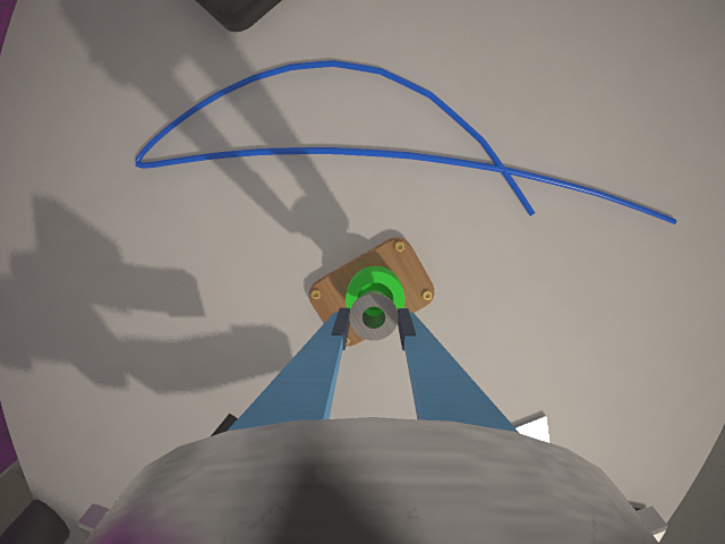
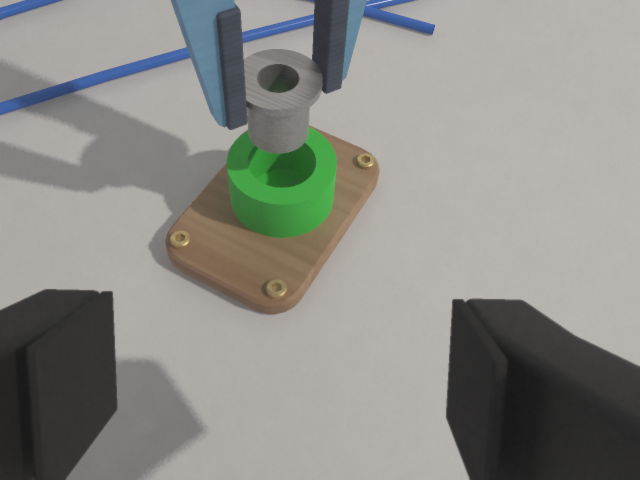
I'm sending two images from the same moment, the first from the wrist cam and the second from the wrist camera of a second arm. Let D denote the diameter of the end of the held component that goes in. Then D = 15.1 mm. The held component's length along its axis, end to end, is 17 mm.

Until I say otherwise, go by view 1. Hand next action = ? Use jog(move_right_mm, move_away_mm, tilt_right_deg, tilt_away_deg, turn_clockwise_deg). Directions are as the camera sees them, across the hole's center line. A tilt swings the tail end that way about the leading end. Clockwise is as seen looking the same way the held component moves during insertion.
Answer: jog(0.7, 0.4, 0, 0, 0)
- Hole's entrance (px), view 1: (375, 300)
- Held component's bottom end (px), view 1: (373, 306)
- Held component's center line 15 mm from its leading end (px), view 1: (373, 316)
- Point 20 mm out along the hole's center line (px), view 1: (375, 312)
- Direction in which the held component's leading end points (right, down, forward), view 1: [0.00, -0.20, 0.98]
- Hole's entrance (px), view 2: (282, 161)
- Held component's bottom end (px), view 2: (278, 130)
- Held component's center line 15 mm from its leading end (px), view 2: (278, 85)
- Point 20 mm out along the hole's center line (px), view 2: (281, 105)
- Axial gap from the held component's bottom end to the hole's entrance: 11.3 mm
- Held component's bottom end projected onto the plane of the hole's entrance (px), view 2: (278, 160)
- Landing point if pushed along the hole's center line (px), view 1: (373, 299)
